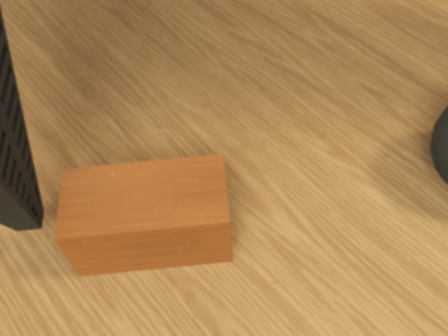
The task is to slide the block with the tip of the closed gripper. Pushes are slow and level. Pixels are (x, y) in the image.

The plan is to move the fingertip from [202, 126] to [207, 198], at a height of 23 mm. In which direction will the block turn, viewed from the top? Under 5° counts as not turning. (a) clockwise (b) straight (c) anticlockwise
a
